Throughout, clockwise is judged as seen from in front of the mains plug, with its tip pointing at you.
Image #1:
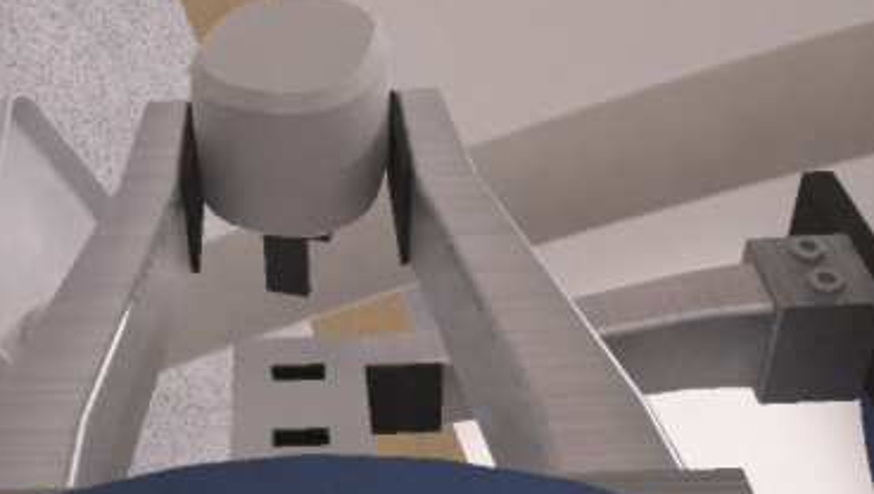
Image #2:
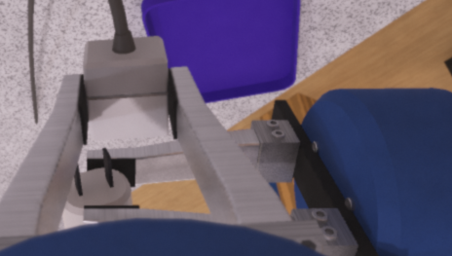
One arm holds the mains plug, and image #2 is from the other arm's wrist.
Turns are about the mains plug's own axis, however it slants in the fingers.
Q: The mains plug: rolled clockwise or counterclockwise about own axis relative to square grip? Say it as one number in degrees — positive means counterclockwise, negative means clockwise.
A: 17

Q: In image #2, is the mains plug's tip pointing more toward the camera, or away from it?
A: toward

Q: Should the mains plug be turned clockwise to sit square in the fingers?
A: yes
